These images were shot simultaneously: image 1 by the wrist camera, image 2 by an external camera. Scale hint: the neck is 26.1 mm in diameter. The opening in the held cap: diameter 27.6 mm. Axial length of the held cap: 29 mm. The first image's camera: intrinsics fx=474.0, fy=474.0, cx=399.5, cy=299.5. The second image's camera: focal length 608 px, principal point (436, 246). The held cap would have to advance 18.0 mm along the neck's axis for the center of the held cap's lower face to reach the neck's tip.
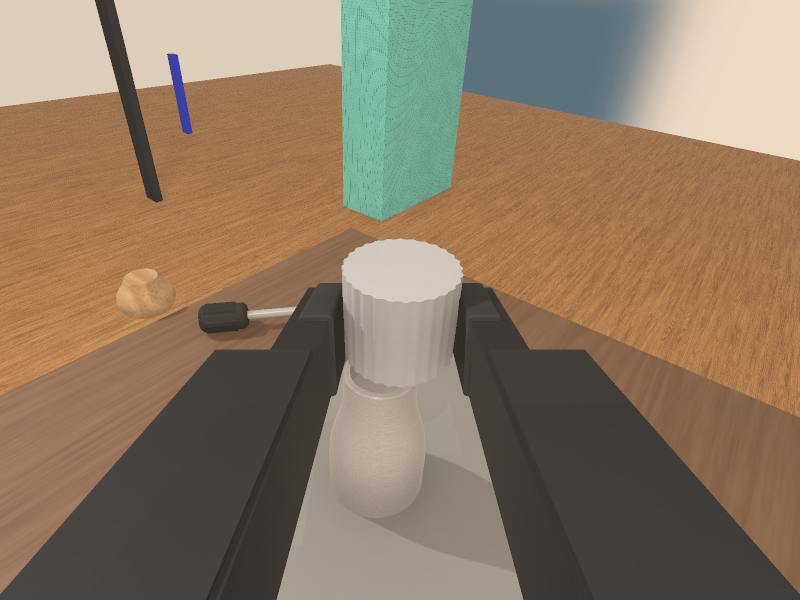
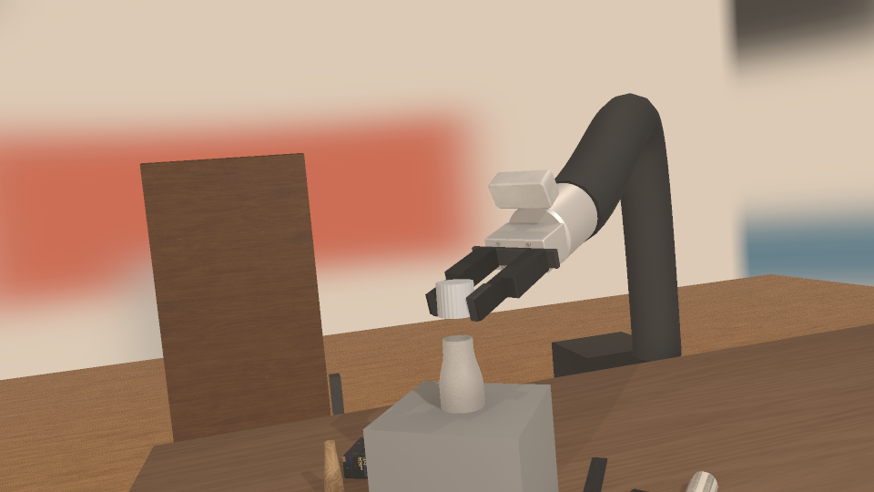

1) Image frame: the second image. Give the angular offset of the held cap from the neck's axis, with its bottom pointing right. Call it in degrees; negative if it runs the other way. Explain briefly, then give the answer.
Bottom at (456, 315)
20 mm back along its center line: (455, 292)
If it were straight, that would be at (454, 292)
The difference has a component of 0.4 px right
At about 1.16 px/mm, that's 0.4 / 1.16 = 0.3 mm
Its top leans asin(0.3 / 20) = 1° that way, so its bottom points left
So: -1
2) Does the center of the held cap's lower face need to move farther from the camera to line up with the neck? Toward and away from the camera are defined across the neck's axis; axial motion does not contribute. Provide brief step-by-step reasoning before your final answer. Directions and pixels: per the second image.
The second image: bottom at (456, 315), neck at (457, 338)
The first image: bottom at (398, 348), neck at (381, 370)
Let g be the gap along the axis, d the offset away from the second image's camera, and s the offset to the right in the second image
s ≈ 1.3 mm
In the second image it looks 19.9 mm out along the axis: 0.97 g + 0.22 d = 19.9
In the first image it looks 6.9 mm out along the axis: 0.73 g - 0.55 d - 0.41 s = 6.9
Solving: g = 18.1 mm, d = 10.5 mm
So: No
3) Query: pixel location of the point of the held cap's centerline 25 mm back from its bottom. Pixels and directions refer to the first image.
(402, 280)
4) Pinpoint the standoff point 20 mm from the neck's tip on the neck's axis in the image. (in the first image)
(383, 324)
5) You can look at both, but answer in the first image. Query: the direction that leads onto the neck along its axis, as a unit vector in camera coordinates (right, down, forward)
[-0.05, 0.82, 0.57]
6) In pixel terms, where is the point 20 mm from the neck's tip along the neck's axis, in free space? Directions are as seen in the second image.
(455, 315)
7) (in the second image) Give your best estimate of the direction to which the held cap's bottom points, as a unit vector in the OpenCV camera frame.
[0.07, 0.99, 0.07]
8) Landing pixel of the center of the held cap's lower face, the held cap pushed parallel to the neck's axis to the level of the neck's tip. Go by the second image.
(458, 335)
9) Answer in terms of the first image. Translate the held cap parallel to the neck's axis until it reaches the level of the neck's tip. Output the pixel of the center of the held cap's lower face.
(395, 390)
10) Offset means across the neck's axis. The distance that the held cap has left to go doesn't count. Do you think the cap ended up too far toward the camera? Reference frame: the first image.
Yes
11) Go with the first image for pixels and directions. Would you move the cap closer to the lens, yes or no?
No
